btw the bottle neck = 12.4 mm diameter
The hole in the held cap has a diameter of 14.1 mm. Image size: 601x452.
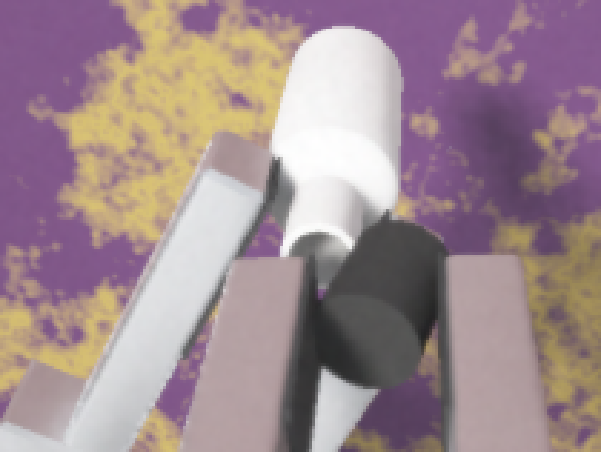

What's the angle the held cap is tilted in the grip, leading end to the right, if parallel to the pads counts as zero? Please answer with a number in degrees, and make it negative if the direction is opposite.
15

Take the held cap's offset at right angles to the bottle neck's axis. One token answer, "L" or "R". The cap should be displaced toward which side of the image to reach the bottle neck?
L

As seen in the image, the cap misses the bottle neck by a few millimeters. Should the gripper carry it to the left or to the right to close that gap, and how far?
To the left, 13.2 mm

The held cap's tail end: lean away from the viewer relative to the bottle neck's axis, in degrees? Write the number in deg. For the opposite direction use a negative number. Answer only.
2
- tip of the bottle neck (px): [320, 257]
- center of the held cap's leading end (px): [403, 265]
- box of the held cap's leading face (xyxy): [352, 219, 453, 308]
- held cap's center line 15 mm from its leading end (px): [375, 319]
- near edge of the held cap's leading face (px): [407, 220]
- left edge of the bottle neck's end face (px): [281, 254]
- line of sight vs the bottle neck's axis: 33°
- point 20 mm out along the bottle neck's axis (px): [309, 332]
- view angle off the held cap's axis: 36°
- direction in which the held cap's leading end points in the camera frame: [0.24, -0.51, 0.83]
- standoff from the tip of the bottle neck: 2.2 mm
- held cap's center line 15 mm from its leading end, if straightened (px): [402, 320]
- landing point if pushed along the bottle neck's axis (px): [403, 257]
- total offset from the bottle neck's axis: 13.3 mm
